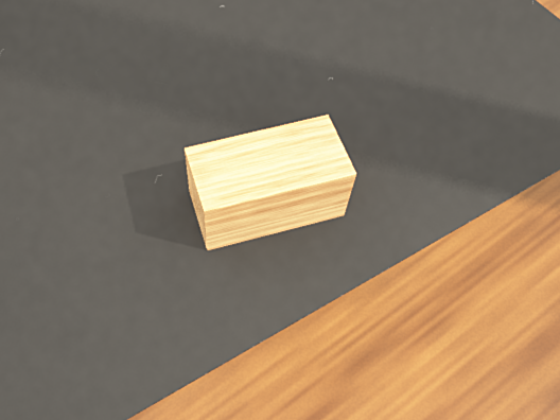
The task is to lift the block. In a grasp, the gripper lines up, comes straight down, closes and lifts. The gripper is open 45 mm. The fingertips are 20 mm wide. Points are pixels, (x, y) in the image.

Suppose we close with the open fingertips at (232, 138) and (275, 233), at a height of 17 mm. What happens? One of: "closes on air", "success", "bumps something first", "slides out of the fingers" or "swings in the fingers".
success
